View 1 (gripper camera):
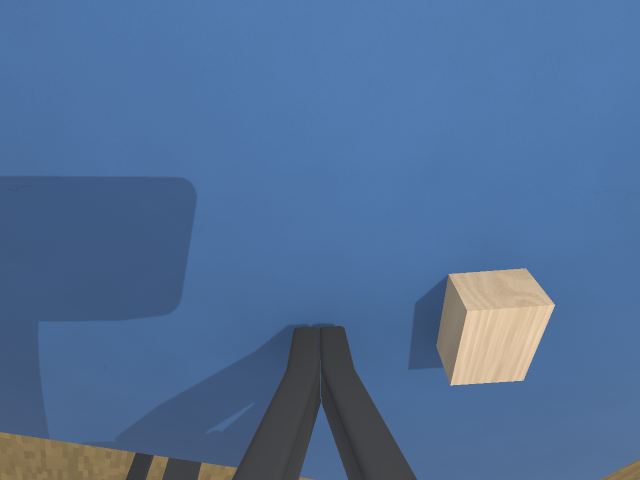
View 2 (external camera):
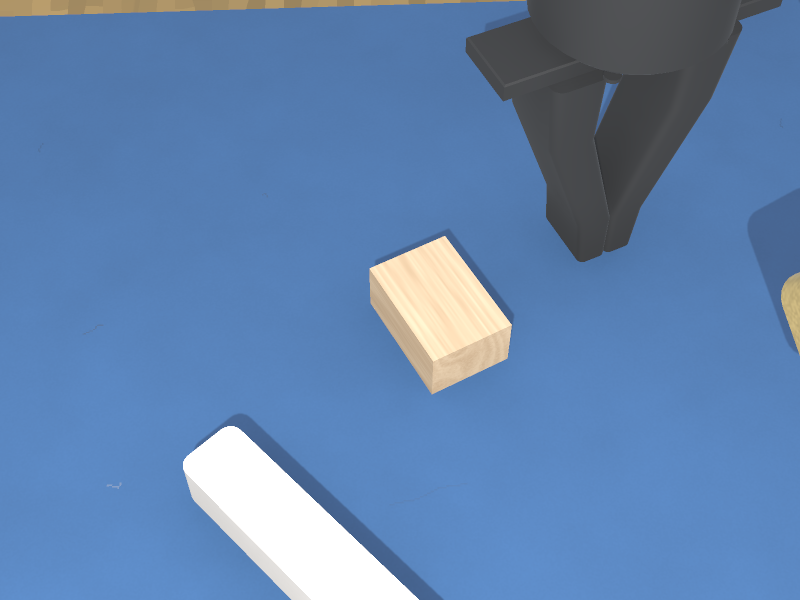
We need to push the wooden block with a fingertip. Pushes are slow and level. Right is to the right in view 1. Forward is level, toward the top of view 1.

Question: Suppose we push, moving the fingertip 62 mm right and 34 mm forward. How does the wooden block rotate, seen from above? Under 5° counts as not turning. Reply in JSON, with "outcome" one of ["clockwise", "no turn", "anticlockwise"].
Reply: {"outcome": "clockwise"}

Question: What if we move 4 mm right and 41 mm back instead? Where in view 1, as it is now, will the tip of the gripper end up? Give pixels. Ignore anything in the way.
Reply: [327, 404]
